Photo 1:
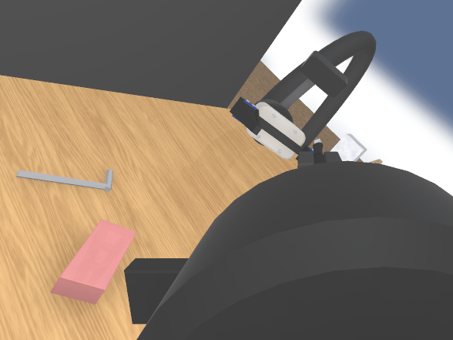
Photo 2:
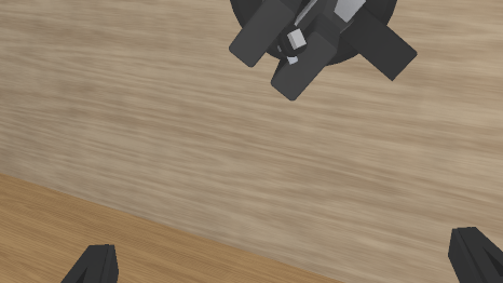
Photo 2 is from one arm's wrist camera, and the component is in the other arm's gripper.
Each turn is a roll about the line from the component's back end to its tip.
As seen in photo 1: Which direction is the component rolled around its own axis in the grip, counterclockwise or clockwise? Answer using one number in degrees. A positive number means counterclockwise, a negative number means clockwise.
26
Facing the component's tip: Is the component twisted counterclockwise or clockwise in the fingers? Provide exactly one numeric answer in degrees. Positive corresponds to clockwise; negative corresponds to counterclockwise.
26
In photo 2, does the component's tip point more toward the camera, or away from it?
Toward
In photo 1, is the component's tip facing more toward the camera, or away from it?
Away
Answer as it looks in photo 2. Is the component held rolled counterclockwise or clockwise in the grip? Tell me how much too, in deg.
Clockwise, 26°
